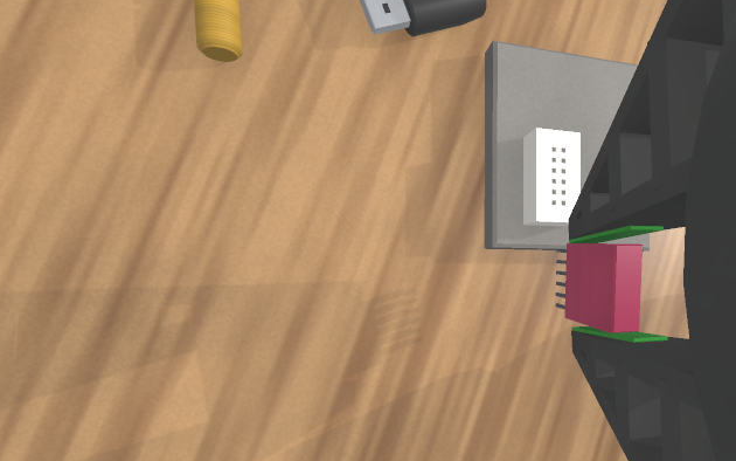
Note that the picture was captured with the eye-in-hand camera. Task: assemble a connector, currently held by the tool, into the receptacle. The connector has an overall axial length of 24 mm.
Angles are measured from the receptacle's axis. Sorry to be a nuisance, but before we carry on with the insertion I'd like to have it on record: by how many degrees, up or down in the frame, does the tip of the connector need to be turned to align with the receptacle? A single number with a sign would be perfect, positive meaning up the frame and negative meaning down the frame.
-5°
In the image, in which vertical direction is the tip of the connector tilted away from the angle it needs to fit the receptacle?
Up
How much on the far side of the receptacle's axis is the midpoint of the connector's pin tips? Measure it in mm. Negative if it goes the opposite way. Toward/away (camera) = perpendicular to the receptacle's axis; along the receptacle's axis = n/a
-5.9
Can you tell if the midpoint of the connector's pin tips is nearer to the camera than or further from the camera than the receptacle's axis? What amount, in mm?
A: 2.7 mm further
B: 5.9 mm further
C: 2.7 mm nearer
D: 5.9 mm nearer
D
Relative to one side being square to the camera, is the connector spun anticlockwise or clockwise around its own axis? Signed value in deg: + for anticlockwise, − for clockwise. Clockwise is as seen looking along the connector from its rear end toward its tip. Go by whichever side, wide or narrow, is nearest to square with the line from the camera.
9
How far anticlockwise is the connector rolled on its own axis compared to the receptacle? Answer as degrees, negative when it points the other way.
1
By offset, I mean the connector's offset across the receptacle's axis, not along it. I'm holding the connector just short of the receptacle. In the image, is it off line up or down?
down
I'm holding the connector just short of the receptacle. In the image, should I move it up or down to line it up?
up
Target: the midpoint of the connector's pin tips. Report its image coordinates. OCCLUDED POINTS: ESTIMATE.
(562, 277)
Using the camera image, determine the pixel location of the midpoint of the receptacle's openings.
(558, 176)
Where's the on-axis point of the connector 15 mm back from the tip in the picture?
(600, 284)
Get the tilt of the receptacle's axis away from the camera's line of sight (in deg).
30
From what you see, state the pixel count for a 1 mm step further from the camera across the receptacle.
3.7
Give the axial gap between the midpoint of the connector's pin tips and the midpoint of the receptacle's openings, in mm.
2.1
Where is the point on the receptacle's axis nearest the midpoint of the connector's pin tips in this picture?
(563, 174)
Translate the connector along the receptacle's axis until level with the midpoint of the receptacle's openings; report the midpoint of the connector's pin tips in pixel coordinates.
(557, 277)
